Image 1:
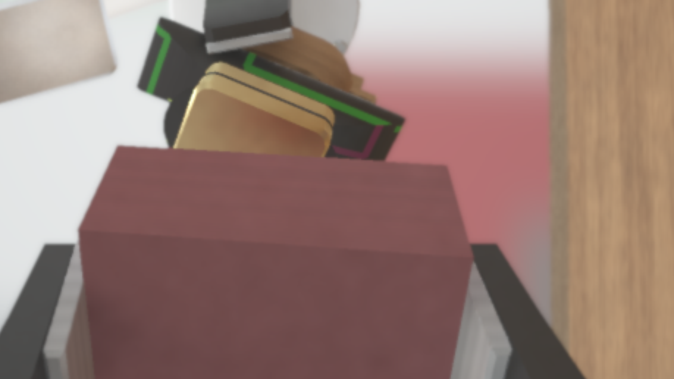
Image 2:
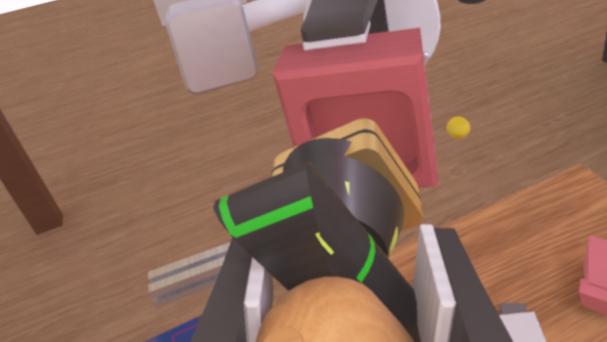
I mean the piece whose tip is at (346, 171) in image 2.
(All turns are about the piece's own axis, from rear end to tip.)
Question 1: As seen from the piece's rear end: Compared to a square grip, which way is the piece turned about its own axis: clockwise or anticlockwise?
anticlockwise

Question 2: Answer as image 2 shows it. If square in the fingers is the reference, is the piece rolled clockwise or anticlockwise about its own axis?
anticlockwise

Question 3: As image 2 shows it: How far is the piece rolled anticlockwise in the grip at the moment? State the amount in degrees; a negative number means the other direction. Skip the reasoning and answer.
32

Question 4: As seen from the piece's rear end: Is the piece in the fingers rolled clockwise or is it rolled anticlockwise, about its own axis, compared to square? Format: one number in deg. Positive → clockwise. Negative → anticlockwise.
-32
